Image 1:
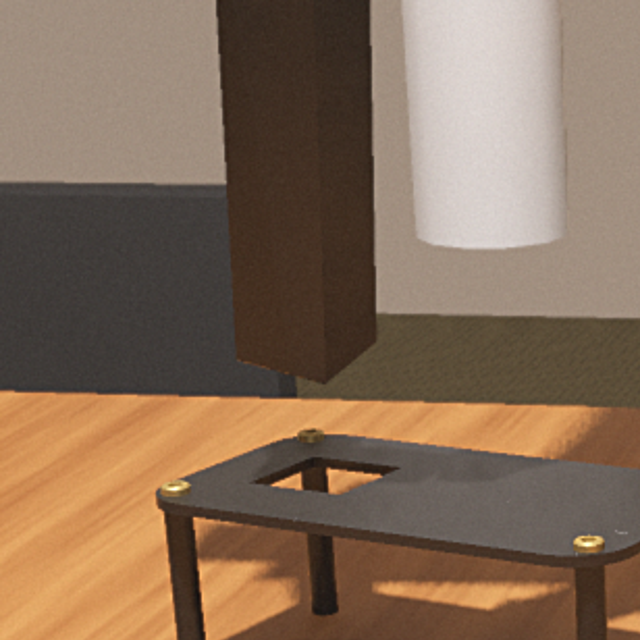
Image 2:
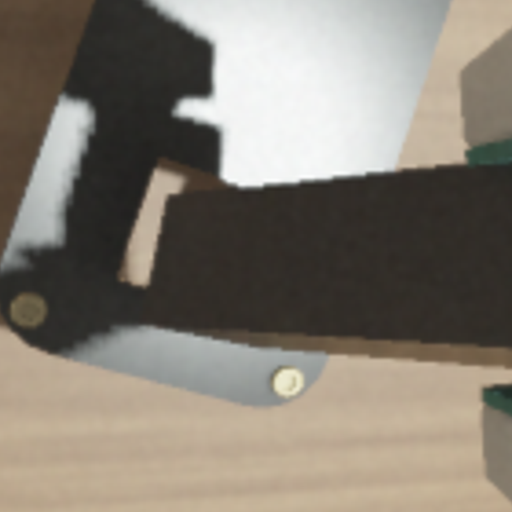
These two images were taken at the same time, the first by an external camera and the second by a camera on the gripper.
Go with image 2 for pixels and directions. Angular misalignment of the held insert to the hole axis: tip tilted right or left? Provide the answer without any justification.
left
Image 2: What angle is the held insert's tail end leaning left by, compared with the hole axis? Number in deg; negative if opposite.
-14
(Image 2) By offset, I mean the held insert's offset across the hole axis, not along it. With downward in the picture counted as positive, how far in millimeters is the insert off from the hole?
+2.5 mm
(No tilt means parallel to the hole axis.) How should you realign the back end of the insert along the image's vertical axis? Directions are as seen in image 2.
Tilt it down
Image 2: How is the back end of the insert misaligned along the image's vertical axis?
Tilted up
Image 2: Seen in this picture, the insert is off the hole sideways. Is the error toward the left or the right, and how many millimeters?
Toward the left, 3.1 mm
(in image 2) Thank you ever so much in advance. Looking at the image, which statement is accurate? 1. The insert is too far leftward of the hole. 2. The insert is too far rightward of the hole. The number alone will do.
1
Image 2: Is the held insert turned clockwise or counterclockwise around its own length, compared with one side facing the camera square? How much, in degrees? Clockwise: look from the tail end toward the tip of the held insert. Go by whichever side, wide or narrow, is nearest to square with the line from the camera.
clockwise, 12 degrees
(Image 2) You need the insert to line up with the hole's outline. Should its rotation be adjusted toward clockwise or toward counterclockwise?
It should be adjusted toward clockwise.
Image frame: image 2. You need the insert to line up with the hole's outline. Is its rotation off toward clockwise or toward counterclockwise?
It's off toward counterclockwise.
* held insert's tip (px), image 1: (307, 353)
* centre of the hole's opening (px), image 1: (326, 475)
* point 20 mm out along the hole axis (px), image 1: (317, 363)
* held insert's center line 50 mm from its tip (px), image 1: (297, 77)
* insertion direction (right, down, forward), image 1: [0.01, 0.93, 0.37]
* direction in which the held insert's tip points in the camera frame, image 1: [-0.07, 0.80, 0.59]
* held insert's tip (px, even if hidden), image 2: (211, 273)
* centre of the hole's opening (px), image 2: (200, 237)
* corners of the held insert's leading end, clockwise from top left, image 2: (167, 200), (275, 228), (252, 342), (142, 320)
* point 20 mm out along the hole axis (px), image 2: (232, 252)
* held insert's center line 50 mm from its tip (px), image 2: (424, 272)
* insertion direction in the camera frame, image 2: [-0.47, -0.11, 0.87]
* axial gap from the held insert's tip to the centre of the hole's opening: 21.0 mm
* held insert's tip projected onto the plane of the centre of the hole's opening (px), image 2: (180, 255)
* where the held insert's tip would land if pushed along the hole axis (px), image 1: (316, 470)
